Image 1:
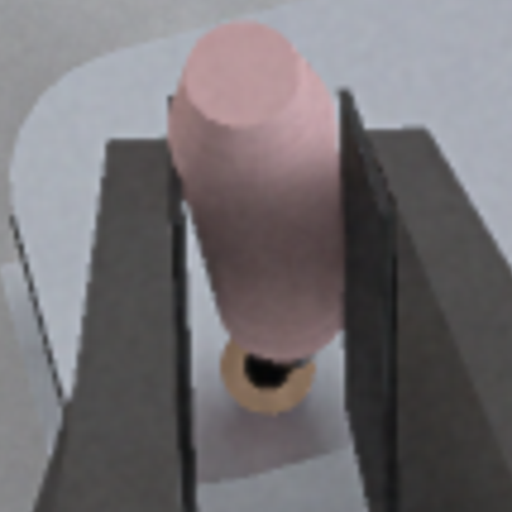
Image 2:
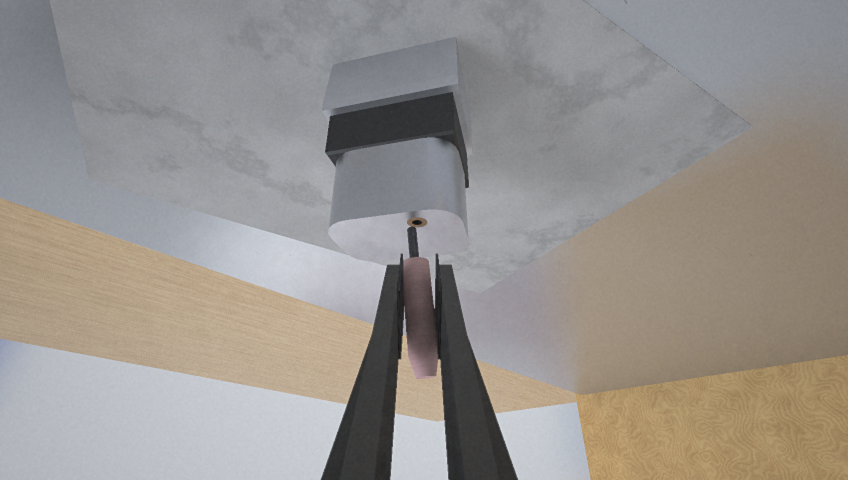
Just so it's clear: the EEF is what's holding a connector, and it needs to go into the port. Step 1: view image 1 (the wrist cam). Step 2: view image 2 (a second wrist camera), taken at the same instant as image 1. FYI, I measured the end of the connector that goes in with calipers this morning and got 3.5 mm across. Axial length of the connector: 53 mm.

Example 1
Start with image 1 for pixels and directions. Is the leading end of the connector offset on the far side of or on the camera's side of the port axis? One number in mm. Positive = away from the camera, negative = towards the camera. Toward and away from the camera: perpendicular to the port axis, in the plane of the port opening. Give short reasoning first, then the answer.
Image 1: tip at (293, 350), port at (267, 366)
Image 2: tip at (411, 228), port at (417, 222)
Let g be the gap along the axis, d the offset away from image 1's camera, and s the offset to the right in image 1
s ≈ 1.9 mm
In image 1 it looks 1.5 mm out along the axis: 0.27 g + 0.96 d - 0.02 s = 1.5
In image 2 it looks 2.1 mm out along the axis: 0.87 g + 0.48 d - 0.08 s = 2.1
Solving: g = 2.0 mm, d = 1.0 mm
Answer: +1.0

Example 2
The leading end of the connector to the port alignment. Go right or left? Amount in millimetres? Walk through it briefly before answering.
Tip at (293, 350), port at (267, 366)
Gap along the axis ≈ 2.0 mm
Pushed straight in, it lands at (292, 357)
Its miss has a component of 23.4 px right
Scale that way ≈ 12.33 px/mm
Offset = 23.4 / 12.33 = 1.9 mm
Answer: Left, 1.9 mm

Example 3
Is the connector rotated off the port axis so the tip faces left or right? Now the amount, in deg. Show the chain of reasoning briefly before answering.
Tip at (293, 350)
50 mm back along its center line: (245, 94)
If it were straight, that would be at (328, 101)
The difference has a component of 82.8 px left
At about 17.59 px/mm, that's 82.8 / 17.59 = 4.7 mm
Its back end leans asin(4.7 / 50) = 5° that way, so its tip points right
Answer: Right, 5°
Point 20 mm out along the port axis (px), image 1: (275, 290)
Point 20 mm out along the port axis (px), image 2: (416, 272)
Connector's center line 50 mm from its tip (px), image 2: (424, 367)
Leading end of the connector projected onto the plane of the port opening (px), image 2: (411, 223)
